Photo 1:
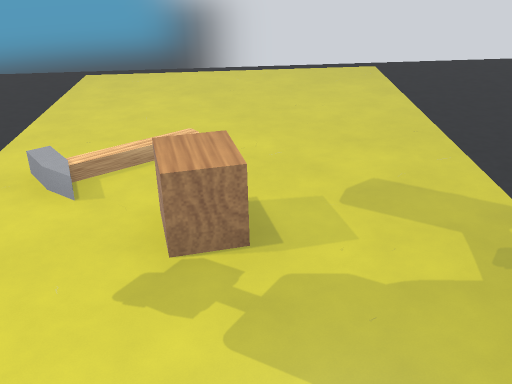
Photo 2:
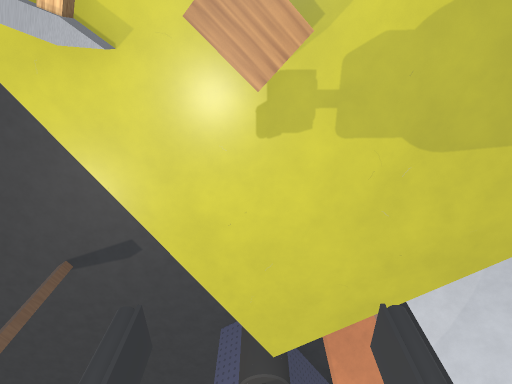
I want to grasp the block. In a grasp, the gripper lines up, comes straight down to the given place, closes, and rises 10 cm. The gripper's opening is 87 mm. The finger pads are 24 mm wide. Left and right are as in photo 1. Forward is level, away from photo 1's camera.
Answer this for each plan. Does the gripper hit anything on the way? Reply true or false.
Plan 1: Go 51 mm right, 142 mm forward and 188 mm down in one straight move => true
